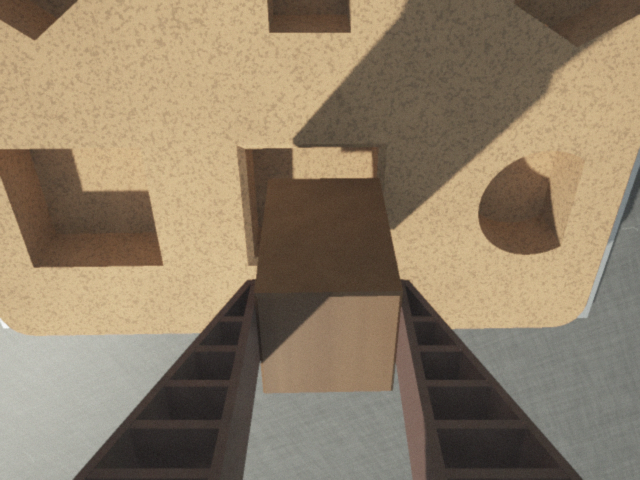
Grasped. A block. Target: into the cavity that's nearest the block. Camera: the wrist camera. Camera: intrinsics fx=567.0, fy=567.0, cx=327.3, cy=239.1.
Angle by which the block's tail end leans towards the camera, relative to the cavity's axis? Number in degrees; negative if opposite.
-1
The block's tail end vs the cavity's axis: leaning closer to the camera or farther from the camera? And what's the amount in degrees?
1° farther
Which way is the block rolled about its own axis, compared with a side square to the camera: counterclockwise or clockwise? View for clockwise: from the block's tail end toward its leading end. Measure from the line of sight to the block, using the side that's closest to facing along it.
clockwise
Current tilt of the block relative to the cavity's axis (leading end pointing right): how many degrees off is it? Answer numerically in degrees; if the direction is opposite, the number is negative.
0
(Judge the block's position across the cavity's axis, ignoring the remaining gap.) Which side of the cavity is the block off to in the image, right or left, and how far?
Right, 3.2 mm
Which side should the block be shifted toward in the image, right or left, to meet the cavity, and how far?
Left, 3.2 mm
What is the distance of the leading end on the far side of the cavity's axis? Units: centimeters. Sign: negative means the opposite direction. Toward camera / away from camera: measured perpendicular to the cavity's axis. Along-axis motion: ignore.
0.02
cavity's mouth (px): [312, 208]
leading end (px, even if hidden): [324, 223]
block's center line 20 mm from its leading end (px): [325, 266]
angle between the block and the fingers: 5°
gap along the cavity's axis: 0.78 cm
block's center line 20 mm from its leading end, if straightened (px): [325, 265]
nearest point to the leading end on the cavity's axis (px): [312, 223]
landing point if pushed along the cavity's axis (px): [323, 209]
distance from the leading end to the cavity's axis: 0.32 cm
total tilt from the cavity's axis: 1°
